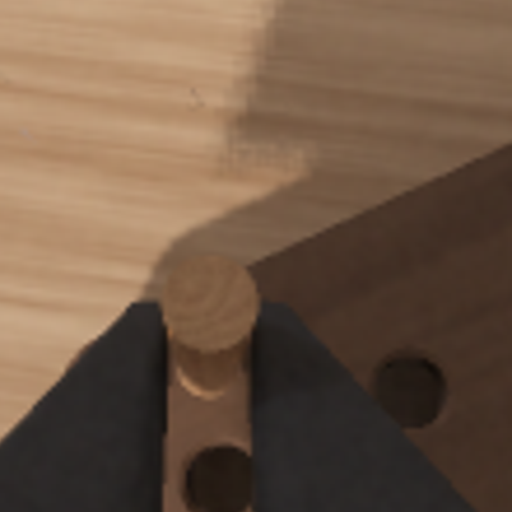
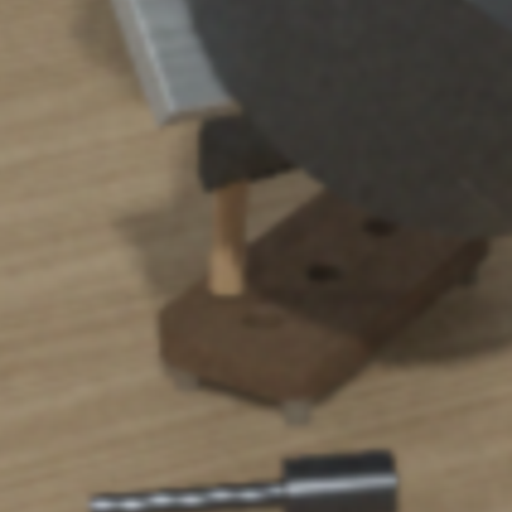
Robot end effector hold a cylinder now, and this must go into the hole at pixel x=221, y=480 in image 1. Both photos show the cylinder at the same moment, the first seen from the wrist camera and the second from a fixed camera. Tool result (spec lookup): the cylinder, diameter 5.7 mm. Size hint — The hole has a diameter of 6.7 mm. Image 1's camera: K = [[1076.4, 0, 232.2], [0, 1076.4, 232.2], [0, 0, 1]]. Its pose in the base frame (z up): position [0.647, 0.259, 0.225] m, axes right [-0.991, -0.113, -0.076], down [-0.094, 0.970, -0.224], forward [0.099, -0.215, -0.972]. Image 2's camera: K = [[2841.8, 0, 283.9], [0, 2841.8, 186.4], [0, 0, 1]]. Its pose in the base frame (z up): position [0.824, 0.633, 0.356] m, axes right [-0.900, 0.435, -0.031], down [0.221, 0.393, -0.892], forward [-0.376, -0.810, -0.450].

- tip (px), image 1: (209, 366)
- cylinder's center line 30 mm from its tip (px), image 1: (209, 316)
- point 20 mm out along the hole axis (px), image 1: (198, 480)
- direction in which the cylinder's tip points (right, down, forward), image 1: [-0.02, 0.22, 0.97]
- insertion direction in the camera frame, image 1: [0.08, 0.22, 0.97]
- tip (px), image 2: (226, 288)
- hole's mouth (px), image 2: (264, 318)
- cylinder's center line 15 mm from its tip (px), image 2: (230, 206)
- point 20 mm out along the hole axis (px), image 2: (260, 210)
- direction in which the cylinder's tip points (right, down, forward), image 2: [-0.05, 0.91, 0.40]
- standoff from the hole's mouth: 0.0014 m
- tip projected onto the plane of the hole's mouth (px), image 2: (227, 295)
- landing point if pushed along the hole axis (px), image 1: (210, 367)

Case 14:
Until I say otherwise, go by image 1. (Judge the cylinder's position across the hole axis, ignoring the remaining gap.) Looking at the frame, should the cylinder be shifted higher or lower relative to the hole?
Lower

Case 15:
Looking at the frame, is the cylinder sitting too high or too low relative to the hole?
Too high

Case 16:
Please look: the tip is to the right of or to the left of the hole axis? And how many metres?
left, 0.0011 m

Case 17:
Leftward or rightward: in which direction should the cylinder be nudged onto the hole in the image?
Rightward

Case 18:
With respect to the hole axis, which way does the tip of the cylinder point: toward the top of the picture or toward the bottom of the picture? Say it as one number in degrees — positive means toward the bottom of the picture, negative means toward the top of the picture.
0
